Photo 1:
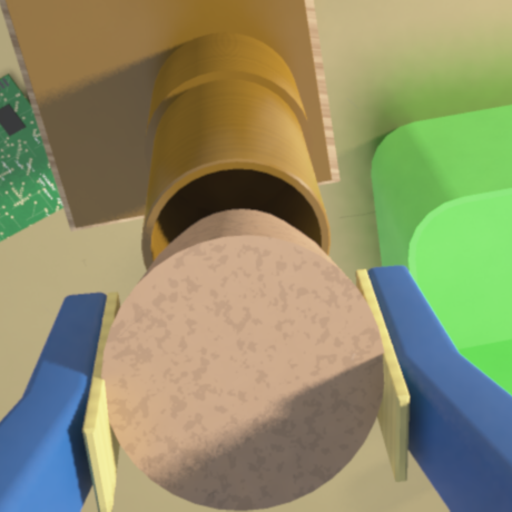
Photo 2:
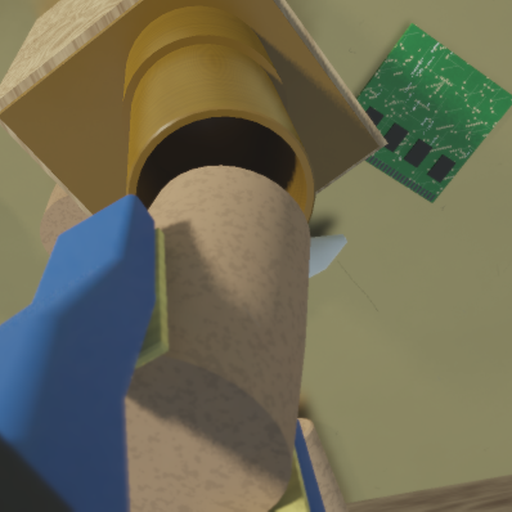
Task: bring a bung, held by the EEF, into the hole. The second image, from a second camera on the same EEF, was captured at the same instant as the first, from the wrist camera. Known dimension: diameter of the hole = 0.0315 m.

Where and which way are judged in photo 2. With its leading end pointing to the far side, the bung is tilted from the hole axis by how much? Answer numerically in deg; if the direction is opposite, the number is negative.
-7
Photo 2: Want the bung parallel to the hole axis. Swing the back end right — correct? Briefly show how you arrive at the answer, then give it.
Leading end at (229, 234)
30 mm back along its center line: (186, 364)
If it were straight, that would be at (249, 336)
The difference has a component of 68.4 px left
At about 7.37 px/mm, that's 68.4 / 7.37 = 9.3 mm
Its back end leans asin(9.3 / 30) = 18° that way, so its leading end points right
Final answer: Yes
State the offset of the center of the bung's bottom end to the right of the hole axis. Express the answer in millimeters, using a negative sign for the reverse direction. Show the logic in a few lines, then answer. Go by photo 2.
Leading end at (229, 234), hole at (222, 198)
Gap along the axis ≈ 14.9 mm
Pushed straight in, it lands at (222, 198)
Its miss has a component of 0.2 px left
Scale that way ≈ 5.45 px/mm
Offset = 0.2 / 5.45 = 0.0 mm
Final answer: 0.0
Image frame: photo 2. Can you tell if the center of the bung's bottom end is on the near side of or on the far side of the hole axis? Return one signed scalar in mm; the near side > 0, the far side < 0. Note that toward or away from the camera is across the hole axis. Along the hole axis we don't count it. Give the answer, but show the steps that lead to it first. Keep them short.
Photo 2: leading end at (229, 234), hole at (222, 198)
Photo 1: leading end at (241, 289), hole at (237, 246)
Let g be the gap along the axis, d the offset away from photo 2's camera, and s the offset to the right in photo 2
s ≈ 0.0 mm
In photo 2 it looks 6.3 mm out along the axis: 0.42 g + 0.91 d = 6.3
In photo 1 it looks 7.3 mm out along the axis: 0.49 g - 0.31 d + 0.81 s = 7.3
Solving: g = 14.9 mm, d = 0.0 mm
Final answer: 0.0
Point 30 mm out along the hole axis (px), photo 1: (245, 342)
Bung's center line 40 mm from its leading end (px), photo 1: (245, 363)
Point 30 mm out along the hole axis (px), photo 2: (238, 280)
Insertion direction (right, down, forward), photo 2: [-0.12, -0.42, 0.90]
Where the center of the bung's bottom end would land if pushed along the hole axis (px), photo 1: (237, 246)
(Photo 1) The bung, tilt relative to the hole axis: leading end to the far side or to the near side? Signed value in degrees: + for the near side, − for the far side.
-19
